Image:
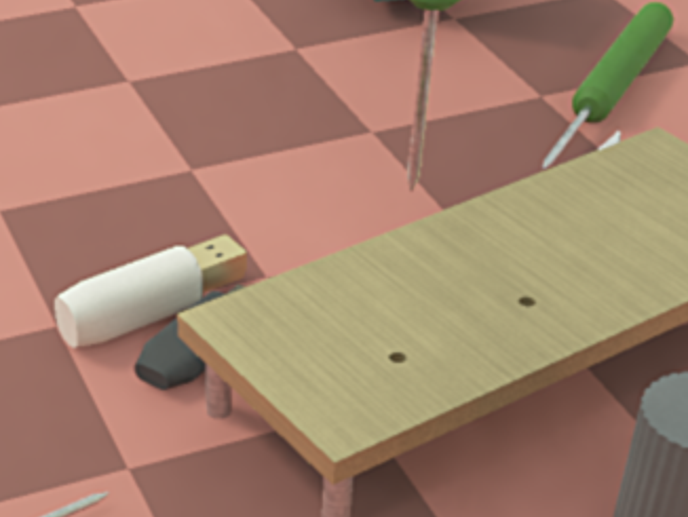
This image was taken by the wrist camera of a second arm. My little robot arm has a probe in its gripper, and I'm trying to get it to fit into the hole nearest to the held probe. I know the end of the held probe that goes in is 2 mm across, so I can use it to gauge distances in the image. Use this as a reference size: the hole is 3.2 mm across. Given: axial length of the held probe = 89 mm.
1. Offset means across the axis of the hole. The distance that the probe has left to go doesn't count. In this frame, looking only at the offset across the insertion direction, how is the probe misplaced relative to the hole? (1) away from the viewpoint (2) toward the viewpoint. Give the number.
2
